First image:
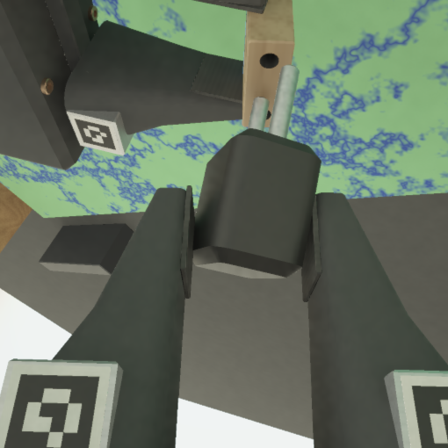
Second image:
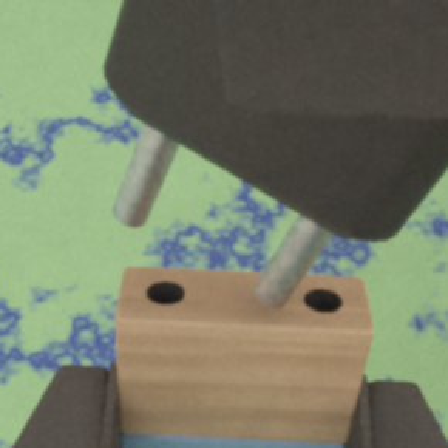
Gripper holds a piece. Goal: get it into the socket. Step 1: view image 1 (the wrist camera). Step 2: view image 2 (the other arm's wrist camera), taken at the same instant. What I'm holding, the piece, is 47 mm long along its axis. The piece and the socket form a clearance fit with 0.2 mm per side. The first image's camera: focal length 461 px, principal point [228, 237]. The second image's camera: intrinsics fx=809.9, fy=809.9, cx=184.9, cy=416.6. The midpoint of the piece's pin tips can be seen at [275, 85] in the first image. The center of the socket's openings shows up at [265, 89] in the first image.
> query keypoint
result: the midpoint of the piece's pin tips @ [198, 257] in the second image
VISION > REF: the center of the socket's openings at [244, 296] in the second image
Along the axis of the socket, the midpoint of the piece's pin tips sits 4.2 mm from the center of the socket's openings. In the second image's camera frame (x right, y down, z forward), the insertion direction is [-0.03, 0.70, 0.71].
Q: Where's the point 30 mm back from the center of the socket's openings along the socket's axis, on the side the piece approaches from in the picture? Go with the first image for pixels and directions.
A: [267, 184]

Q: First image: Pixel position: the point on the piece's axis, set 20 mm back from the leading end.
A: [259, 160]

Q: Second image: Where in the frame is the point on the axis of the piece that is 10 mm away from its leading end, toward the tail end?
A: [231, 195]

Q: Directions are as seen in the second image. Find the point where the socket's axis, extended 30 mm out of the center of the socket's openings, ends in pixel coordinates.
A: [269, 39]

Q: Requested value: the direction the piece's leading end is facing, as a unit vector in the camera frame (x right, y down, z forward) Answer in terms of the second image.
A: [-0.34, 0.52, 0.79]

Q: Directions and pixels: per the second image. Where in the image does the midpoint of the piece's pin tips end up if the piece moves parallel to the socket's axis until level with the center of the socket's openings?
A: [197, 286]

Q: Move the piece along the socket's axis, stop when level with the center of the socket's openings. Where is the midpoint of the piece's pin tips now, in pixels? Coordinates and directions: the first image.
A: [274, 73]

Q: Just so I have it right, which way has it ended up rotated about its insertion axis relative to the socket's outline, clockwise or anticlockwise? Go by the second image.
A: Clockwise

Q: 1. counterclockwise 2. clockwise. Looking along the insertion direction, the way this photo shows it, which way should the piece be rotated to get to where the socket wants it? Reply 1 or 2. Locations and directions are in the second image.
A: 1

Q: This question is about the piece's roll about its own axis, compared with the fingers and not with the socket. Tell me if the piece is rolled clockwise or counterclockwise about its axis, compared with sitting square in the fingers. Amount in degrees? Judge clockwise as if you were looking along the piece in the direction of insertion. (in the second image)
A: 16° clockwise

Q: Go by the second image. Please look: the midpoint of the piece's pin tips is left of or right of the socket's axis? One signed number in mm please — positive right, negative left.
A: -6

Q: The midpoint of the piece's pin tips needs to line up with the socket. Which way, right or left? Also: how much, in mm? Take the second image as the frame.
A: 6 mm right

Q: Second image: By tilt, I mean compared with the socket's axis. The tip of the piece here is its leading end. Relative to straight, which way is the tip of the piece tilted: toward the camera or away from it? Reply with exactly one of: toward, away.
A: away

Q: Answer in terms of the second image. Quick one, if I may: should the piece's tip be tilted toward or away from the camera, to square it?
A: Toward

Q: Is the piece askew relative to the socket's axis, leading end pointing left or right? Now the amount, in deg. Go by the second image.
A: 19° left

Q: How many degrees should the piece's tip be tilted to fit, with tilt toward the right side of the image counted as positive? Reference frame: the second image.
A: 19°

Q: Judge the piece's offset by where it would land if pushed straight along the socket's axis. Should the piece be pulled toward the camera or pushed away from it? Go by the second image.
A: pulled

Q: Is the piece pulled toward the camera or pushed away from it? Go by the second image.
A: pushed

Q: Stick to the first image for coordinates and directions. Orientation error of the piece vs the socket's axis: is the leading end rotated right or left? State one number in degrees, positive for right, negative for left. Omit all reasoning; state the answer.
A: 12

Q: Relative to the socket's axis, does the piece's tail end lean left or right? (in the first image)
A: left
